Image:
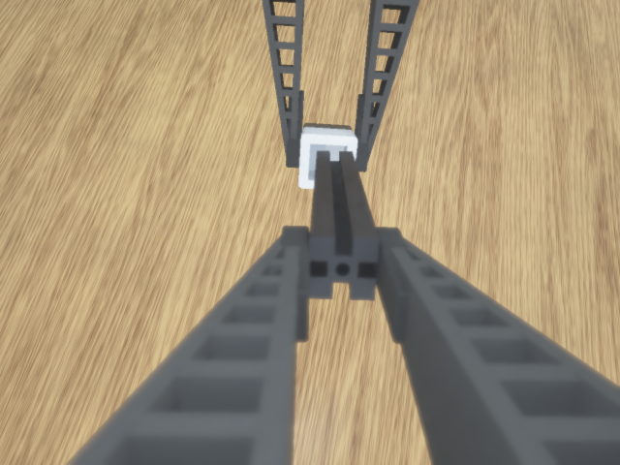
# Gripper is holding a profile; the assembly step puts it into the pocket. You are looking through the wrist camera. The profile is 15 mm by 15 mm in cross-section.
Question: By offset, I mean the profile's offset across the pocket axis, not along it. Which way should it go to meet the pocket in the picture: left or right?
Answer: Left
